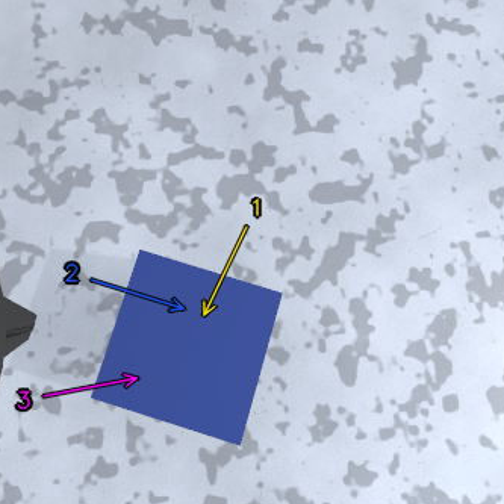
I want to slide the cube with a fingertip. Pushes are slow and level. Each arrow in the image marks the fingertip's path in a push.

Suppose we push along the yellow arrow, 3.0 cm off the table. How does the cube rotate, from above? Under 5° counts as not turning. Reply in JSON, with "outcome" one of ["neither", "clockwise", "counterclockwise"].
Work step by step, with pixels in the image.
The push goes from [246, 226] to [204, 314].
In the image, it goes mostly down.
The center of mass is at [191, 339].
The push's line passes through the center of mass.
Pushing down, through the center of mass, slides it with almost no turn.
Answer: {"outcome": "neither"}
